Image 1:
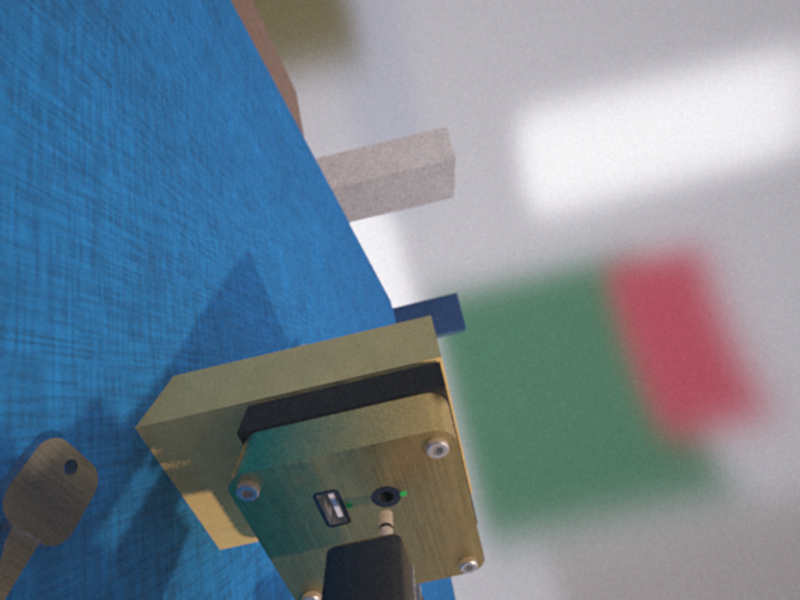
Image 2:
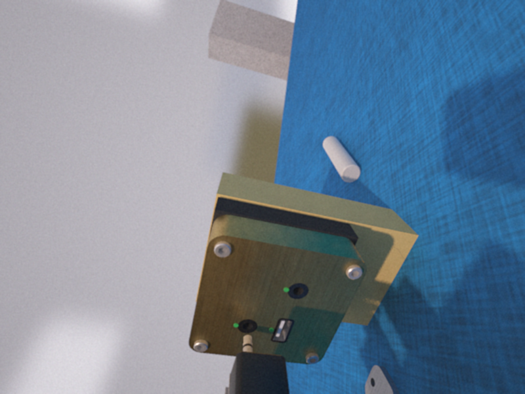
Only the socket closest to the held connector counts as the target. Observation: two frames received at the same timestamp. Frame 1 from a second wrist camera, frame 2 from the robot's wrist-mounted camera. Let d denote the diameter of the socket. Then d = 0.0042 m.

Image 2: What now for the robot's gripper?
It's lined up and straight, so guide it straight in.
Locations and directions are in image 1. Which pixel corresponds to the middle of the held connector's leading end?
[385, 512]
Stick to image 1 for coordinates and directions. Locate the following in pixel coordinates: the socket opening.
[386, 496]
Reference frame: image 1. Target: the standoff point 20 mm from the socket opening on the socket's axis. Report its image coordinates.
[388, 570]
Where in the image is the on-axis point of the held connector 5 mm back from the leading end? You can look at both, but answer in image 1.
[386, 529]
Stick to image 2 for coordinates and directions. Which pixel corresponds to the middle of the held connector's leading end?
[247, 336]
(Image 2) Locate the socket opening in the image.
[247, 326]
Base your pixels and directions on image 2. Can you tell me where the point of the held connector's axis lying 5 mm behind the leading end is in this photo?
[247, 348]
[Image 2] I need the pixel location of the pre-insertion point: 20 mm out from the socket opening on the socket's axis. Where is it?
[246, 374]
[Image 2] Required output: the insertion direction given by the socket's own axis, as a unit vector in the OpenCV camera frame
[-0.06, -0.42, 0.90]
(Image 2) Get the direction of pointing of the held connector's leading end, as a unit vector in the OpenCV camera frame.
[-0.07, -0.43, 0.90]
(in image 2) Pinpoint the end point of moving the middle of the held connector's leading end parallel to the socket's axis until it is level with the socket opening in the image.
[247, 326]
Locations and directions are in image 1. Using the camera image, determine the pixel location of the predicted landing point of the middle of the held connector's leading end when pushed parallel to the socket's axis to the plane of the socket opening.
[385, 496]
